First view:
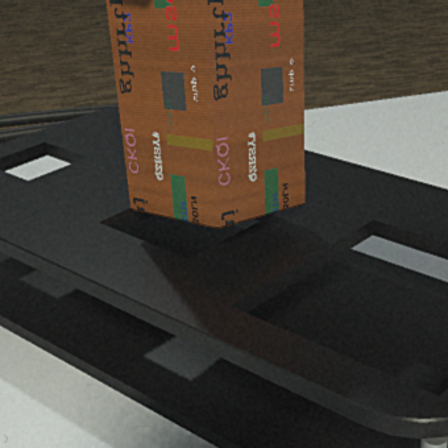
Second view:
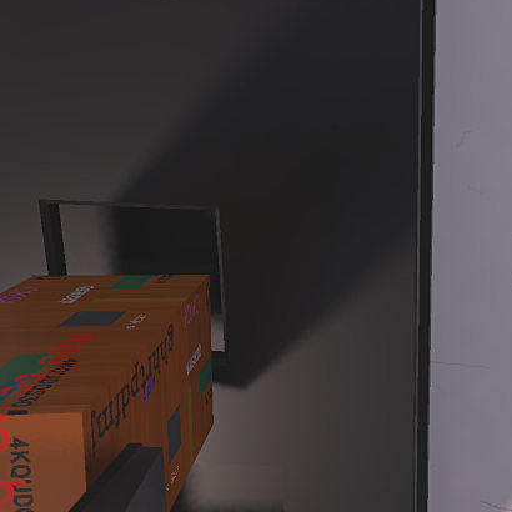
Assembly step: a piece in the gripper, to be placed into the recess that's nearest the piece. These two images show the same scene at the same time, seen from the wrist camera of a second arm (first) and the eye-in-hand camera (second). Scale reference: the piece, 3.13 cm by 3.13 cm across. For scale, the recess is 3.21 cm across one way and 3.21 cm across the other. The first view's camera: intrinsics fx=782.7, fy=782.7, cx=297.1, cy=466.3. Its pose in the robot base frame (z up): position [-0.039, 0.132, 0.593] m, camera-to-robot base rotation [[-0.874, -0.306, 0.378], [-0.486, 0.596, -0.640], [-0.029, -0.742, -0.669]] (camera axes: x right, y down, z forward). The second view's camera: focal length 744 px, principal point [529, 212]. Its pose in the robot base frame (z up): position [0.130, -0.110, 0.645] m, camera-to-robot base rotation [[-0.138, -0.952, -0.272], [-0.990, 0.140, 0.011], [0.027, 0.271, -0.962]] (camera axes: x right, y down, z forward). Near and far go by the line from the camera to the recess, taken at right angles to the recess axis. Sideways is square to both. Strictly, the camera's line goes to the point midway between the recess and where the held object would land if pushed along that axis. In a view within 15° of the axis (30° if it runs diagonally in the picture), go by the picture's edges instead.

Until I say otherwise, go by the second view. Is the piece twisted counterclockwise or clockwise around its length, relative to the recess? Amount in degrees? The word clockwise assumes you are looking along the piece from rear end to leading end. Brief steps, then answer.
Across its leading end, its midline runs from [44, 353] to [208, 349]
Matched to the recess, that would run from [44, 353] to [208, 349]
So it's rolled about 0°
Answer: 0°
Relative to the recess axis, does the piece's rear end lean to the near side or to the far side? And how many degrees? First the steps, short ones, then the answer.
If it were straight, the piece would be seen about 36° from end-on
It's seen about 26° from end-on
Its rear end leans 36 - 26 = 10° to the near side, so its leading end points to the far side
Answer: Near side, 10°
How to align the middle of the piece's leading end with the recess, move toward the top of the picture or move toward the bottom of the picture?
Up
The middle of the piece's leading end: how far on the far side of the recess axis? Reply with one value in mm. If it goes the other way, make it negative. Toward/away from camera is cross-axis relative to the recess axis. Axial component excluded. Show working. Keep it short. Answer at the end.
The second view: leading end at [127, 351], recess at [136, 285]
The first view: leading end at [218, 208], recess at [189, 216]
Let g be the gap along the axis, d the offset away from the second view's camera, and s the offset downward in the second view
s ≈ 8.7 mm
In the second view it looks 9.4 mm out along the axis: 0.55 g + 0.84 d - 0.04 s = 9.4
In the first view it looks 1.4 mm out along the axis: 0.91 g - 0.4 d - 0.05 s = 1.4
Solving: g = 5.5 mm, d = 8.0 mm
Answer: 8.0
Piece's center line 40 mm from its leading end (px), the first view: [207, 28]
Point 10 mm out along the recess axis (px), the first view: [185, 179]
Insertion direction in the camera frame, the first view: [0.03, 0.74, 0.67]
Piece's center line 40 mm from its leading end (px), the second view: [36, 446]
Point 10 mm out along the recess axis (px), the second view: [111, 305]
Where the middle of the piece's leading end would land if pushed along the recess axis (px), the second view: [141, 339]
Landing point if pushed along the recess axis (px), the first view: [220, 228]
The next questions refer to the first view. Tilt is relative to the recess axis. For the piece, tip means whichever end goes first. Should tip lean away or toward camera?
away
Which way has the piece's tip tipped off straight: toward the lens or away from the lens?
Toward the lens, by 11°.
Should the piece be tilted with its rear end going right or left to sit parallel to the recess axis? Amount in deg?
Left, 2°
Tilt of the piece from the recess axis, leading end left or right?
Left
